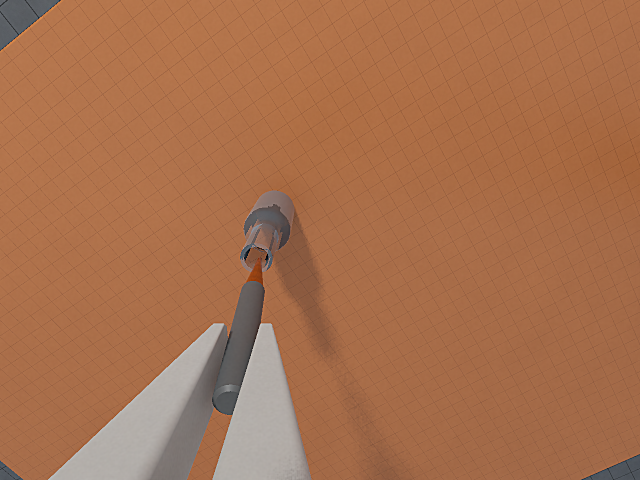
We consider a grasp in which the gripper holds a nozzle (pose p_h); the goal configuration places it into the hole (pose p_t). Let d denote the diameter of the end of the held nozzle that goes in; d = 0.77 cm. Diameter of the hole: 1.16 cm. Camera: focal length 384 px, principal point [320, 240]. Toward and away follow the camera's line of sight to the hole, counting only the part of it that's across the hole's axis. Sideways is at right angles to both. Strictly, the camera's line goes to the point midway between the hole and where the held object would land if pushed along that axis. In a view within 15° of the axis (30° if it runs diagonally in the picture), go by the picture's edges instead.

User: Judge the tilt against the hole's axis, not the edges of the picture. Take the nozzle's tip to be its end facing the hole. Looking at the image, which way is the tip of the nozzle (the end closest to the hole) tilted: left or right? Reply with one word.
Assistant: left

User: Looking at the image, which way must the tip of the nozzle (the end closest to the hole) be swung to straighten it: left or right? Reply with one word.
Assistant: right

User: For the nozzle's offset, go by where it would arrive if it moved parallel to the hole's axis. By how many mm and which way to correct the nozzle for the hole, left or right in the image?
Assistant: 1 mm left

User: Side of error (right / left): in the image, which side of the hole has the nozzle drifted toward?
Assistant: Right

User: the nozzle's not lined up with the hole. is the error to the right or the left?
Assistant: to the right

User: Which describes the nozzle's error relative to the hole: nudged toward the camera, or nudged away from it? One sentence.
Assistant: It's nudged toward the camera.

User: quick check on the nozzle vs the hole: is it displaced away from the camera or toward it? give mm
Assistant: toward the camera, 4 mm

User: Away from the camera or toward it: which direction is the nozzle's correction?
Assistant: Away from the camera.
